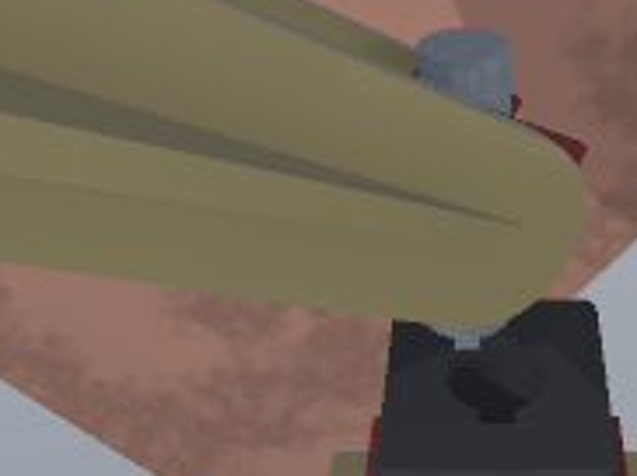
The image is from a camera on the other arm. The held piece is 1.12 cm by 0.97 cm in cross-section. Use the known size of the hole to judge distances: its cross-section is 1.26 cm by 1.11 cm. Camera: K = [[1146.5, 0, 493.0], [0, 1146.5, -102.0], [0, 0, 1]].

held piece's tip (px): [466, 311]
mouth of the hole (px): [496, 375]
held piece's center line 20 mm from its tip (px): [465, 146]
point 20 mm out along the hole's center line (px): [495, 217]
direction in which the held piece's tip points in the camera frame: [0.00, 0.96, 0.27]
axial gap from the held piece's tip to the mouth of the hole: 6.7 mm
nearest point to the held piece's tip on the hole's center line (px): [495, 324]
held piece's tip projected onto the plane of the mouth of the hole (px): [467, 361]
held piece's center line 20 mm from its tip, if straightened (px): [464, 150]
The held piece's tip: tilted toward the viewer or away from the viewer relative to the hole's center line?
toward
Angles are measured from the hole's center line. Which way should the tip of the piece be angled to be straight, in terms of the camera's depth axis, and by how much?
Away from the camera, 2.0°
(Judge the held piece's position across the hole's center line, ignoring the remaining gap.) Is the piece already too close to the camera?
No
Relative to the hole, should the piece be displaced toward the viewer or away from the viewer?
Toward the viewer
